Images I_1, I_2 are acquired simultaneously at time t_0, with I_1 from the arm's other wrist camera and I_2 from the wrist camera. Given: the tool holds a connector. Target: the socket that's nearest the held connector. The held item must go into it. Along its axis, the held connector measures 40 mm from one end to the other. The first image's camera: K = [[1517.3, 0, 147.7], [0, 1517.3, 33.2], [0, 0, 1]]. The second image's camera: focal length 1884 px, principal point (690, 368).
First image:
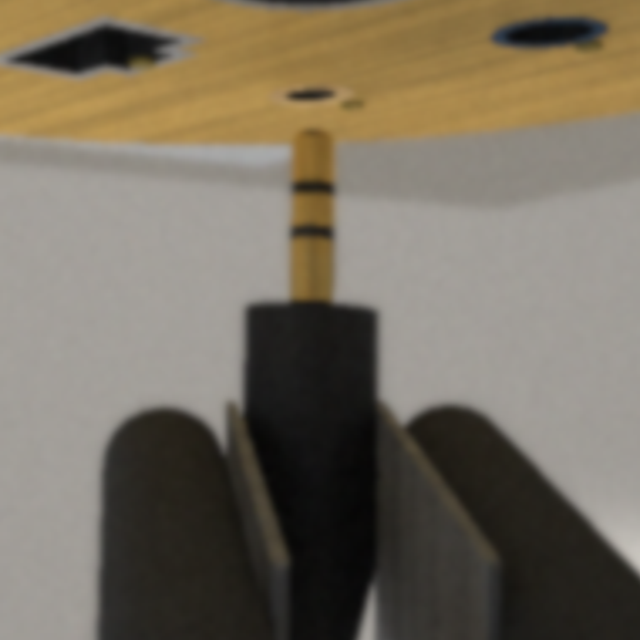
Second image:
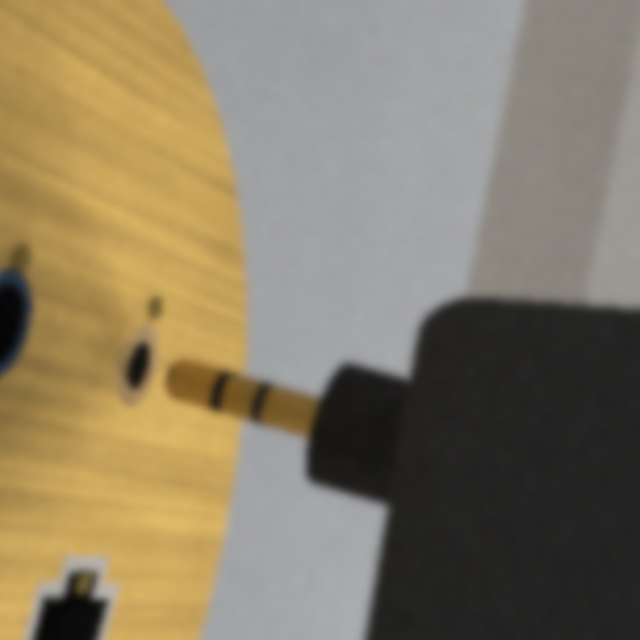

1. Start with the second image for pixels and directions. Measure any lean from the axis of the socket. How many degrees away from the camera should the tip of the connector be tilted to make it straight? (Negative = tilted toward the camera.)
2°

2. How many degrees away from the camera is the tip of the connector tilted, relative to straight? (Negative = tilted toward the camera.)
-2°

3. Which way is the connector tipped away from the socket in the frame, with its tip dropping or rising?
rising

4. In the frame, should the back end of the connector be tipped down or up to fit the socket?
up

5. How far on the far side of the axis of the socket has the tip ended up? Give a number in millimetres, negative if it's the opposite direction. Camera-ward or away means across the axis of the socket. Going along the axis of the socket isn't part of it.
-0.4

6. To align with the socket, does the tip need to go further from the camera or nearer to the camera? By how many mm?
Further, 0.4 mm
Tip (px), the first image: (314, 132)
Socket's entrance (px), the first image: (311, 94)
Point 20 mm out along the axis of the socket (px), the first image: (323, 345)
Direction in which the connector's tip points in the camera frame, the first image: [0.05, -0.96, 0.28]
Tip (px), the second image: (171, 376)
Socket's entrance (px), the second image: (138, 365)
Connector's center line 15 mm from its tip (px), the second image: (343, 426)
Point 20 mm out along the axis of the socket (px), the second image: (366, 418)
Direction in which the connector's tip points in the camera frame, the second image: [-0.96, -0.27, 0.12]
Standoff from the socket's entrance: 3.2 mm
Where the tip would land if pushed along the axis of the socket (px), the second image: (135, 368)
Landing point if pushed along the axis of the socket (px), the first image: (312, 93)

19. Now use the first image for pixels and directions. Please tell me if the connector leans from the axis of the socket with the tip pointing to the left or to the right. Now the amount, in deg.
Right, 4°
